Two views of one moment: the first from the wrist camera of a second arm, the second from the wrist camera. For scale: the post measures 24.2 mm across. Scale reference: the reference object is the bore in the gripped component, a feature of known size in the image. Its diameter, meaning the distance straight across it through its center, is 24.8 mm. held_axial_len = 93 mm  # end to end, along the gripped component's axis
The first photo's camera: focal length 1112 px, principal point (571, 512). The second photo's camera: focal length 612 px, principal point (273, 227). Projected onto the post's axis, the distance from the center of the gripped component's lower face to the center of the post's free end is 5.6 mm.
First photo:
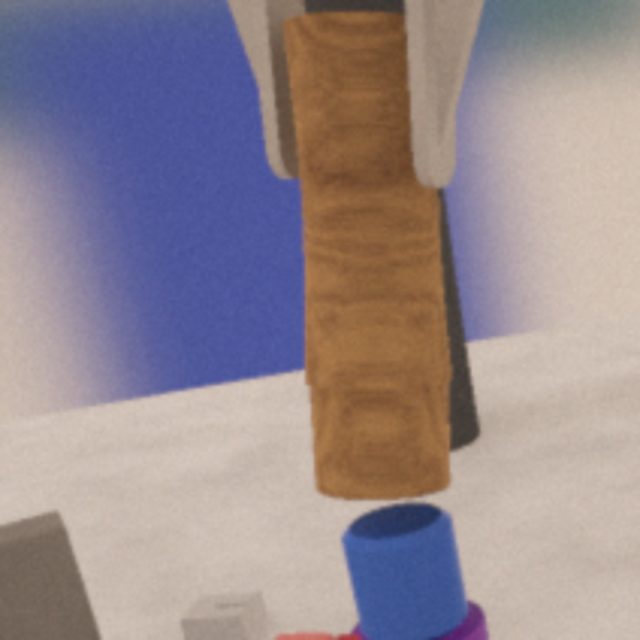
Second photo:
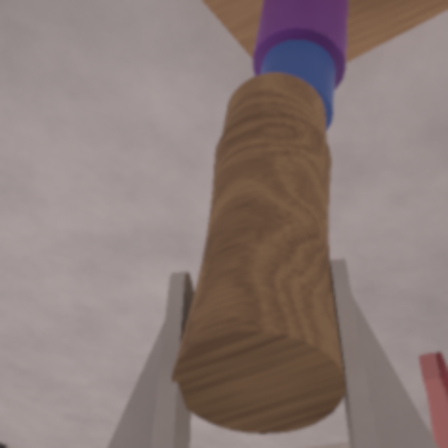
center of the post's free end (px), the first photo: (395, 519)
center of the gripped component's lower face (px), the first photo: (383, 486)
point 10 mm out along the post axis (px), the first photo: (386, 476)
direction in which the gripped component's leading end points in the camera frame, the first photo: [0.01, 0.97, 0.23]
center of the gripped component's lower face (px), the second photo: (275, 117)
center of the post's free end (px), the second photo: (293, 118)
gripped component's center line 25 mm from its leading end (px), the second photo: (272, 167)
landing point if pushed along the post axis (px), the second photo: (277, 105)
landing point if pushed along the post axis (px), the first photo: (388, 510)
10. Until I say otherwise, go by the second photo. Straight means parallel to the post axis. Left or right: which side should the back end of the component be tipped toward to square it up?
Left
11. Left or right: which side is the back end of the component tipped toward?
Right
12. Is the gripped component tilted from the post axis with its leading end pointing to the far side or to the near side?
far side
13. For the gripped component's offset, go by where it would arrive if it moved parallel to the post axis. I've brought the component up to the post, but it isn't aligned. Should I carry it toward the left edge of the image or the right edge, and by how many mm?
The right edge, 5.2 mm
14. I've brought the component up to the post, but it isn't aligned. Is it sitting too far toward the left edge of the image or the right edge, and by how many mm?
The left edge, 5.2 mm
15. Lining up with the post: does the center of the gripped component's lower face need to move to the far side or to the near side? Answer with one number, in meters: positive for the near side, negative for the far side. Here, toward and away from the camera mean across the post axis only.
-0.0045
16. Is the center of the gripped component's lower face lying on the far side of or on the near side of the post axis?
near side
